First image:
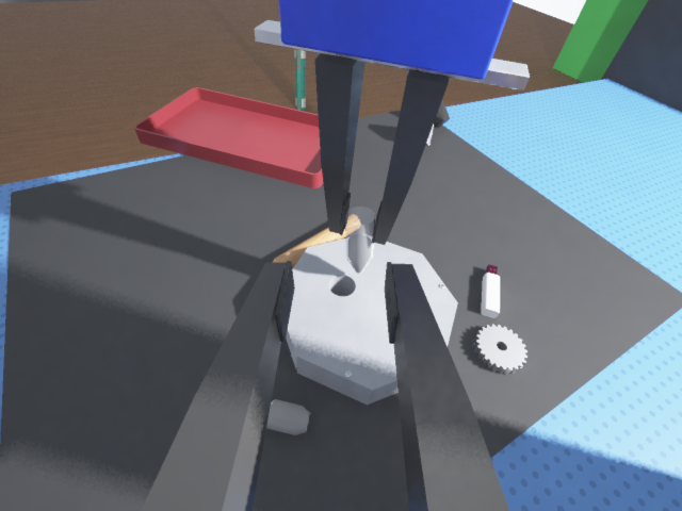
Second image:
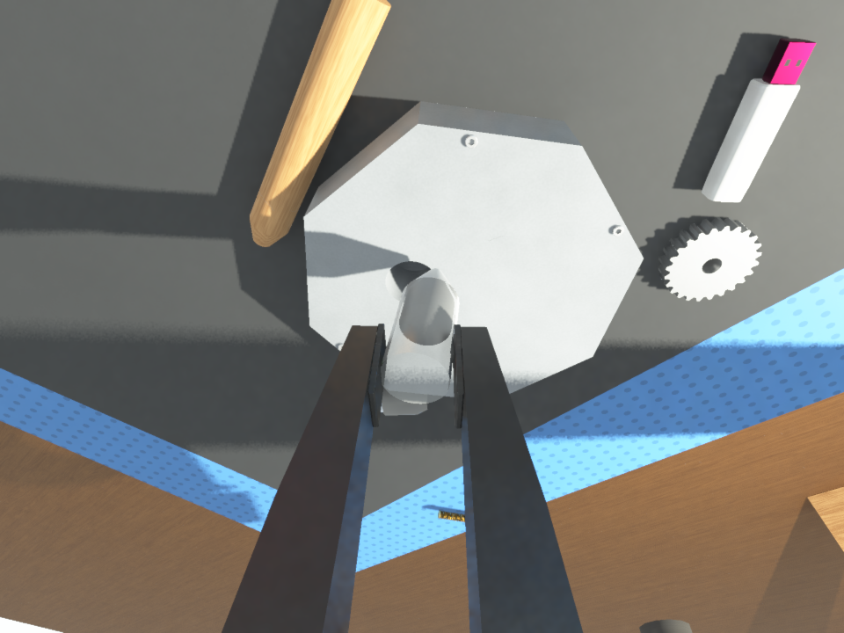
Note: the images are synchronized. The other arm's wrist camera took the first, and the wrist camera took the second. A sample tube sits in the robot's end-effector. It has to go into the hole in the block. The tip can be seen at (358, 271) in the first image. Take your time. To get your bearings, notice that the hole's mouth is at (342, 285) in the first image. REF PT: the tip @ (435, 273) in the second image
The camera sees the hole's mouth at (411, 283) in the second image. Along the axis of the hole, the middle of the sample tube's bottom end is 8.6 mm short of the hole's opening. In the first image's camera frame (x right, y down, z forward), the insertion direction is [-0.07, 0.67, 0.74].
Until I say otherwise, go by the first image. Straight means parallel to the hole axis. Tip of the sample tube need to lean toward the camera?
No
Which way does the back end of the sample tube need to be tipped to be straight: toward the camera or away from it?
The back end needs to be tipped toward the camera.
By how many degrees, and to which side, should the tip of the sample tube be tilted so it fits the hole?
6° to the left
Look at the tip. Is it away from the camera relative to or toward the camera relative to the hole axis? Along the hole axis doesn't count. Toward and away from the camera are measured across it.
away
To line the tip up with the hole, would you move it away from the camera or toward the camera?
toward
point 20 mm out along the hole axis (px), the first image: (344, 268)
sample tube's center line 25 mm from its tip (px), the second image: (427, 314)
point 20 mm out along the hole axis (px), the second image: (408, 315)
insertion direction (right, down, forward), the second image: [0.03, -0.64, 0.77]
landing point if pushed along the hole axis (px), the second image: (435, 261)
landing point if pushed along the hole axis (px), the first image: (357, 278)
